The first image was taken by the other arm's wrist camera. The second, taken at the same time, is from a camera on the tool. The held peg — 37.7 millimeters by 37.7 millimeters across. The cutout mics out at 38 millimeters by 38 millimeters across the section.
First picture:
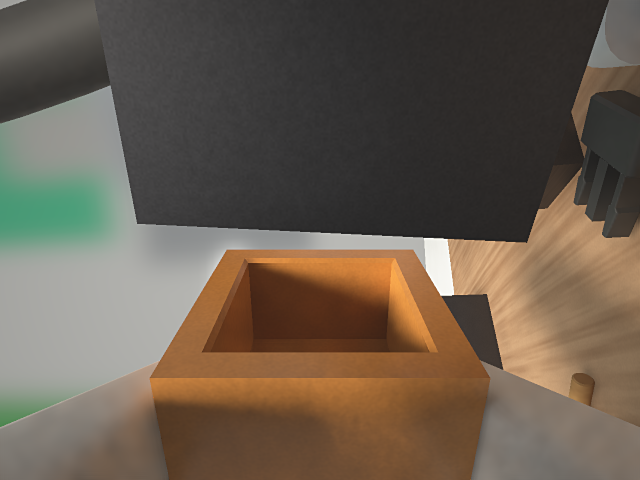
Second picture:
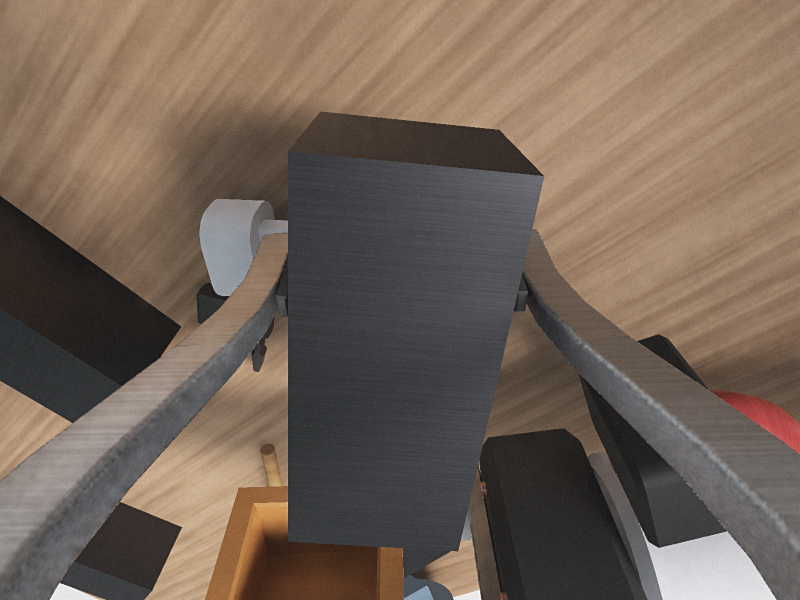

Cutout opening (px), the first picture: x=320, y=294
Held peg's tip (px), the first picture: x=330, y=173
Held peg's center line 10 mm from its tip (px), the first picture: x=335, y=97
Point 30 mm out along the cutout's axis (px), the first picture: x=320, y=154
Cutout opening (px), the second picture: x=309, y=561
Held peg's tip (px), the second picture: x=376, y=480
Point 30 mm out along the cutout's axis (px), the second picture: x=296, y=488
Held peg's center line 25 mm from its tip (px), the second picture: x=384, y=402
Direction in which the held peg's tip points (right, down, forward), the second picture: [-0.10, 0.88, 0.47]
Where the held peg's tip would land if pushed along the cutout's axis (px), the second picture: x=381, y=554
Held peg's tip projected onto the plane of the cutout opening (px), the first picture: x=329, y=353
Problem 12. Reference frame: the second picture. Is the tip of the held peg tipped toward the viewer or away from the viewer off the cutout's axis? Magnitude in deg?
Toward, 1 degree
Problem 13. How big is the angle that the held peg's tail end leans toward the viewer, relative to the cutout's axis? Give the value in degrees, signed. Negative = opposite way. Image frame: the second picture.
-1
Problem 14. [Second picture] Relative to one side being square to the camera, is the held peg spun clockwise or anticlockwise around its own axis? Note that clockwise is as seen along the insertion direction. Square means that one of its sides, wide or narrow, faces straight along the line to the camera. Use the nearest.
Anticlockwise
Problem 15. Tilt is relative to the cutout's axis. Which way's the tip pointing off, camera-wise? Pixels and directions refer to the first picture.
Away from the camera.
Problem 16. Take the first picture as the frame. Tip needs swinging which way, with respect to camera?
Toward the camera.
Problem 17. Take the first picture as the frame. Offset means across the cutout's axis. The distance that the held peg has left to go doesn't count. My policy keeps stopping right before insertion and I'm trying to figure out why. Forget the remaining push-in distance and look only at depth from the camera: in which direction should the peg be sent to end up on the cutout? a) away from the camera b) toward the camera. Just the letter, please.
a
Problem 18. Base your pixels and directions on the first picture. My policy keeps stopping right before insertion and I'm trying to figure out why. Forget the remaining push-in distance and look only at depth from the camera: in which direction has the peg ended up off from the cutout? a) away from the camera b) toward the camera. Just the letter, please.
b
